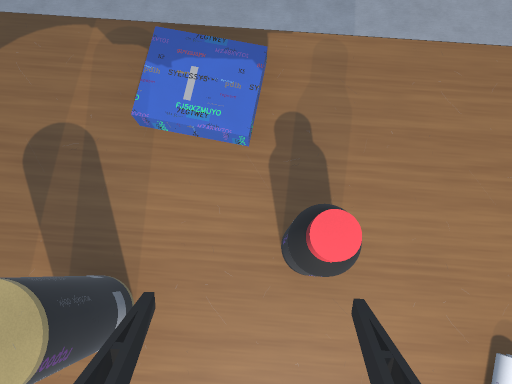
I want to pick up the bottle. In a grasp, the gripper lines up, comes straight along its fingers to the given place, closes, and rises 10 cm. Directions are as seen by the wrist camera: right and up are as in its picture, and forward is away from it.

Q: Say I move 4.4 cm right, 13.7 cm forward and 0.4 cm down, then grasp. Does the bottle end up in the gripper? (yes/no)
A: yes

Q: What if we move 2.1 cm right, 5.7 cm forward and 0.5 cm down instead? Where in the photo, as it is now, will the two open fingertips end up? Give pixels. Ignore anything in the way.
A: [236, 275] and [368, 279]

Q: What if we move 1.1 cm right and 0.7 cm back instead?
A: [189, 305] and [399, 312]

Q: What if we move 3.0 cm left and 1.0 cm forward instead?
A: [70, 291] and [251, 296]
